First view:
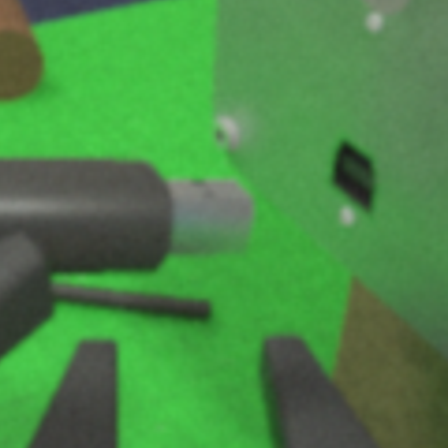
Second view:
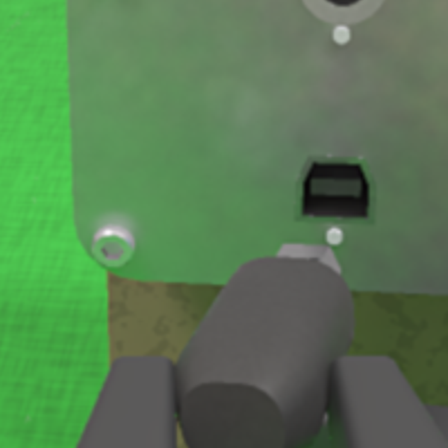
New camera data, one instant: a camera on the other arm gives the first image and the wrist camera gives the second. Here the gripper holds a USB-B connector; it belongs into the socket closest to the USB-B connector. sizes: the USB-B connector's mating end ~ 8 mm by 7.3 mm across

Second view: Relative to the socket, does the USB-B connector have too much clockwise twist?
No.

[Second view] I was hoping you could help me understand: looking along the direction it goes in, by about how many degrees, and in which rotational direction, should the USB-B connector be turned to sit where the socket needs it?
6° clockwise

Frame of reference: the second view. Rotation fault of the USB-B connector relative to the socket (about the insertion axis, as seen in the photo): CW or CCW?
CCW

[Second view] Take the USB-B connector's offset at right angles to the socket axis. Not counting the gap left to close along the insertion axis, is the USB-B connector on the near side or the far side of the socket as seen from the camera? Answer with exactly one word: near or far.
far

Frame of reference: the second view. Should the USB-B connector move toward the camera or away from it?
toward

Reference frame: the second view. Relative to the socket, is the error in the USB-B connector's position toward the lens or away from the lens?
Away from the lens

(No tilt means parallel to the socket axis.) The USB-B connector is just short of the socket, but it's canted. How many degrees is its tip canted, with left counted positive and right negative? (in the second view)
-10°

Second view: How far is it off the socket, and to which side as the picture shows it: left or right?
4 mm to the left

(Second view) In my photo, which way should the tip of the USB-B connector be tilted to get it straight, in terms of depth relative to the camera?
Toward the camera

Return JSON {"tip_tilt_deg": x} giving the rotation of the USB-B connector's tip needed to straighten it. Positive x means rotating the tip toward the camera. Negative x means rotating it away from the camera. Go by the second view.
{"tip_tilt_deg": 12}

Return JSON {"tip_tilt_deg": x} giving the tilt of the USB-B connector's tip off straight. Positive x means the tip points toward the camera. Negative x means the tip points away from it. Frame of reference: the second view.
{"tip_tilt_deg": -12}
